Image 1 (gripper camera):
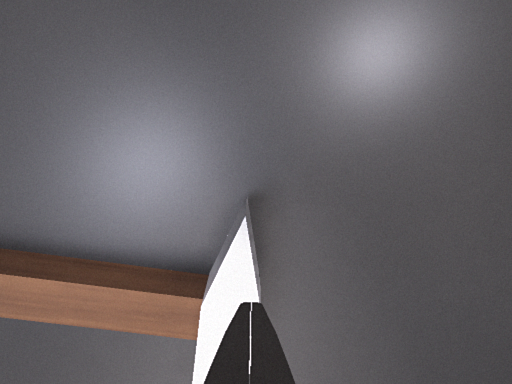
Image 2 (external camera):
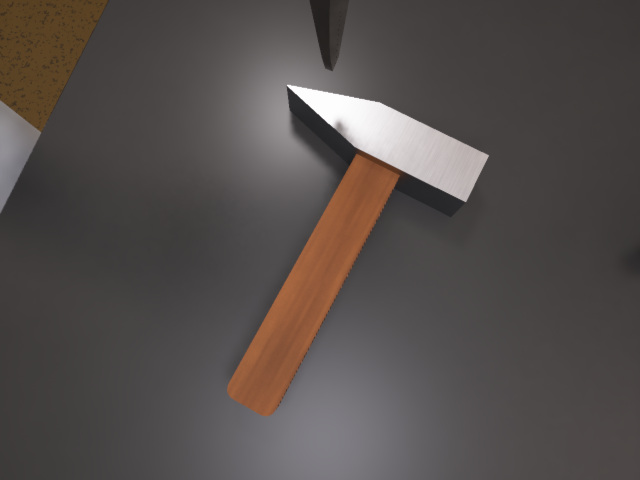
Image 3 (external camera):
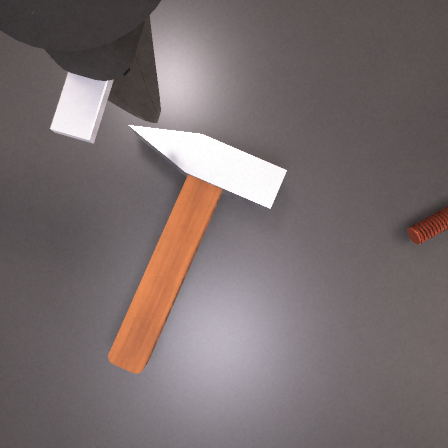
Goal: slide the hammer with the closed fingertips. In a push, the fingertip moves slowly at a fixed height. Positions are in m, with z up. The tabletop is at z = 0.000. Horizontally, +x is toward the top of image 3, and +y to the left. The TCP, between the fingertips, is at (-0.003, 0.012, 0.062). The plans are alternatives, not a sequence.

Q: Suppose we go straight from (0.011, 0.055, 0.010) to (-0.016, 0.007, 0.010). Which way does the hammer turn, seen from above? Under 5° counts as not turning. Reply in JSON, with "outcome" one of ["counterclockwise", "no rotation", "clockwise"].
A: {"outcome": "no rotation"}

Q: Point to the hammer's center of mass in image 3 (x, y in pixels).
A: (214, 175)

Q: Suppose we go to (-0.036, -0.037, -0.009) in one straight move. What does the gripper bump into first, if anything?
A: The hammer

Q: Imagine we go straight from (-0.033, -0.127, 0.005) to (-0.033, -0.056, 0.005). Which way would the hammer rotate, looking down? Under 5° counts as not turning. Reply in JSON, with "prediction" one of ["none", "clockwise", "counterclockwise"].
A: {"prediction": "none"}

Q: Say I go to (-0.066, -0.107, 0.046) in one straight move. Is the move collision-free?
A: Yes.

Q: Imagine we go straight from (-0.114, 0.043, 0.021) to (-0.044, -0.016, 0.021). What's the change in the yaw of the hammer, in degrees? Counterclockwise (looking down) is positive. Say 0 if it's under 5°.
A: 14

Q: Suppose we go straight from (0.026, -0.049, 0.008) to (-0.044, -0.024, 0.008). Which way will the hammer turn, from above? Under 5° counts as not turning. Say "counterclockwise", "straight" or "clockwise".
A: straight
